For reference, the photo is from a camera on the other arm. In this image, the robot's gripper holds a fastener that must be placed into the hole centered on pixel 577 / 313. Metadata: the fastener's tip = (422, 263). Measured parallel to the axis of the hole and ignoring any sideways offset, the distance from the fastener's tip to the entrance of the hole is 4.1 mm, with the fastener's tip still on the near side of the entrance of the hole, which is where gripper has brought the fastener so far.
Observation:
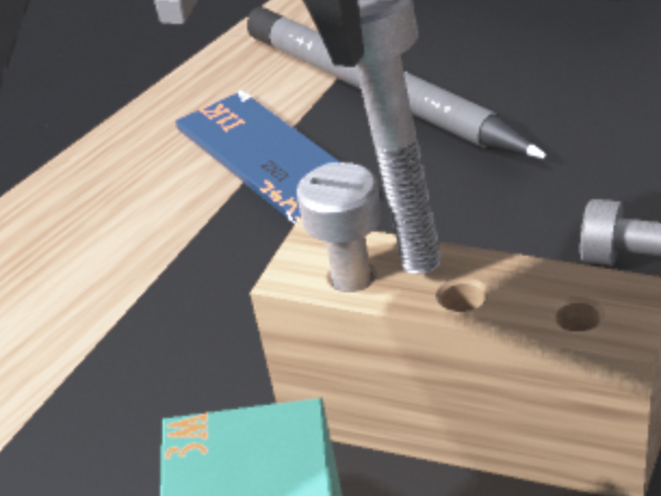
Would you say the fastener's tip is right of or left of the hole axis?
left
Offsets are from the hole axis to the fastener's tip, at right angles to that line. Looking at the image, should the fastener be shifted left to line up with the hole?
No
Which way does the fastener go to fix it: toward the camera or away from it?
Toward the camera, 17 mm.
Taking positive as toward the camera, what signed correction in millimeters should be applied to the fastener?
+17 mm
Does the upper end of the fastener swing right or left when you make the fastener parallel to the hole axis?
right
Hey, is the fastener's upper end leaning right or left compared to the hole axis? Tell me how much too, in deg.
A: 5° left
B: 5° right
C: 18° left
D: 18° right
A
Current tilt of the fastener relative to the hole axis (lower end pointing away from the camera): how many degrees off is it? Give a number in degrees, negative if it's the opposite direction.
-2
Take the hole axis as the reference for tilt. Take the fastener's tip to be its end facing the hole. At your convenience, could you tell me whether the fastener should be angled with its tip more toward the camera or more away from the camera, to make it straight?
Away
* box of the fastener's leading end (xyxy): [402, 251, 441, 275]
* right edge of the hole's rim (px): (600, 312)
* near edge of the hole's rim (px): (579, 328)
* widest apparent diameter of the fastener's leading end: 39 px
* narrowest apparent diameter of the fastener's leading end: 23 px
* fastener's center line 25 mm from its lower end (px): (402, 173)
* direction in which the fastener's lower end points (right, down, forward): [0.14, 0.65, 0.74]
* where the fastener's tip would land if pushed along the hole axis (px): (423, 276)
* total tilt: 6°
